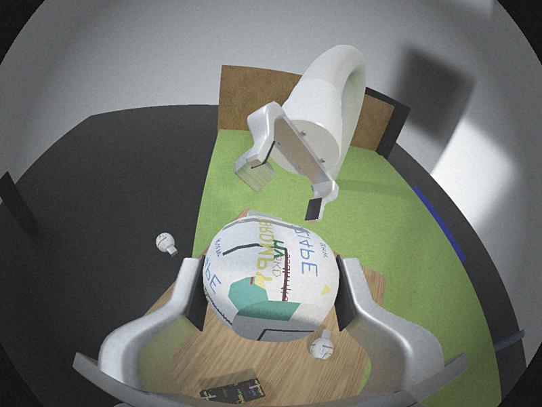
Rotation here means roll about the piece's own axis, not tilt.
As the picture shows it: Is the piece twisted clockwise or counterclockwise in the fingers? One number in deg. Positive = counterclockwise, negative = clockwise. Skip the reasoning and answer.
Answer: -19

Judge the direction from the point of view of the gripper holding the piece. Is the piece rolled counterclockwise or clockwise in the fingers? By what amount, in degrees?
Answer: 19° clockwise

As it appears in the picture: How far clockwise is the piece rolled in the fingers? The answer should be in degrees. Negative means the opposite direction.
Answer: 19
